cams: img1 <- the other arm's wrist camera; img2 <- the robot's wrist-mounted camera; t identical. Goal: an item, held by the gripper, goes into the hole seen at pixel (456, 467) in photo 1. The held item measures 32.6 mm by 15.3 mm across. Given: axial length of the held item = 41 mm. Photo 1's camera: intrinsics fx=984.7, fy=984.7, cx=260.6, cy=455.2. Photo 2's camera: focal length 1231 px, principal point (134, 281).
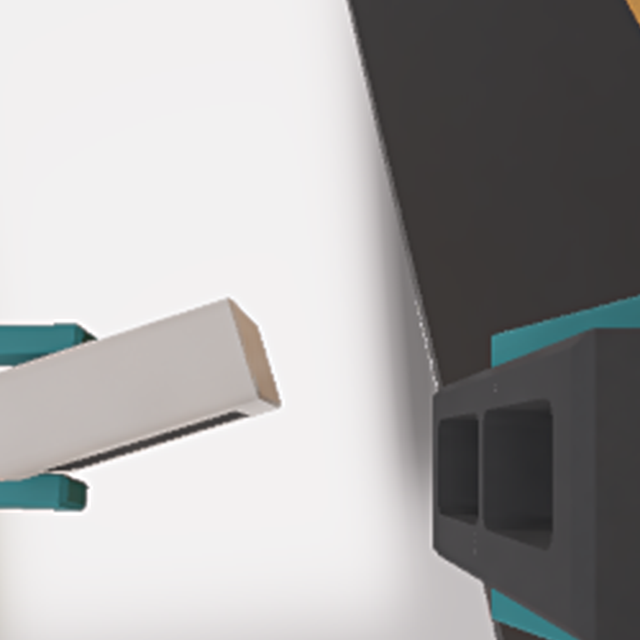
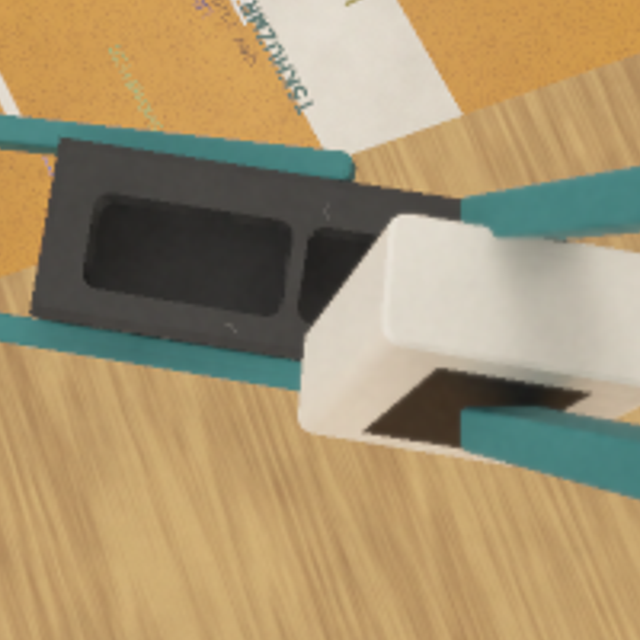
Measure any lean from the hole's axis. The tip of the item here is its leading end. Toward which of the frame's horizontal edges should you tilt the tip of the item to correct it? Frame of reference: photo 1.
Toward the bottom edge
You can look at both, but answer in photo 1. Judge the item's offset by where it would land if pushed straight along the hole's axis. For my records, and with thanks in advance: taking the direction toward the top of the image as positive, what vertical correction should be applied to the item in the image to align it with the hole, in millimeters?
-17.3 mm
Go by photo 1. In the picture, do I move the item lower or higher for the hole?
Move it lower in the picture.
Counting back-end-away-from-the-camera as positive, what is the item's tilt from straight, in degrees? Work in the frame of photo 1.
5.6 degrees
